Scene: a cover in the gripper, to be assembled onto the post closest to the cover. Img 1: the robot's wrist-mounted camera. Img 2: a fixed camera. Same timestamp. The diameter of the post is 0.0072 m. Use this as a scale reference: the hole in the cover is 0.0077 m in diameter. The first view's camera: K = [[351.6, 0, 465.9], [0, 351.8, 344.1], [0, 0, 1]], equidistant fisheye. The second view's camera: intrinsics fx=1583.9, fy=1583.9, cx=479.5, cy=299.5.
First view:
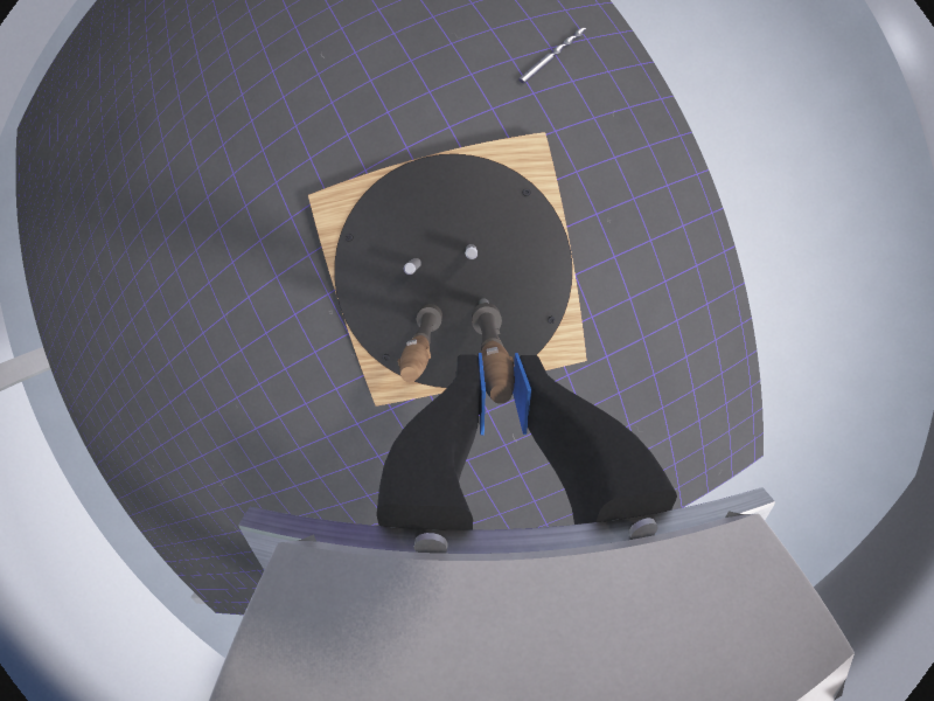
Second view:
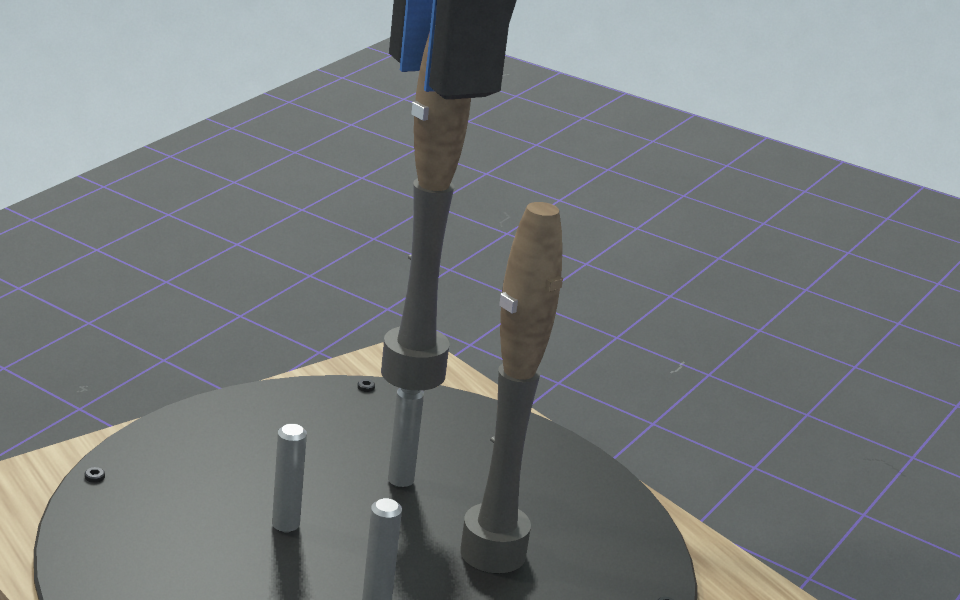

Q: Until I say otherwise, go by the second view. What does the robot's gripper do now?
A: It's lined up and straight, so slide it straight on.
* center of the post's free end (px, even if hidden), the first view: [485, 314]
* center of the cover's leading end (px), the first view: [485, 316]
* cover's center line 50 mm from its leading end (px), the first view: [491, 345]
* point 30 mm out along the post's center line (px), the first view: [488, 329]
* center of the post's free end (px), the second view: [410, 389]
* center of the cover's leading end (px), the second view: [413, 374]
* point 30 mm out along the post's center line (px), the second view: [421, 288]
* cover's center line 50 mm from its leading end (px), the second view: [432, 200]
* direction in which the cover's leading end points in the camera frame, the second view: [-0.11, 0.88, 0.46]
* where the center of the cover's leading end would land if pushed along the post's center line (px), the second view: [411, 389]
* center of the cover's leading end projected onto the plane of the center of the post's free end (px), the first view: [485, 314]
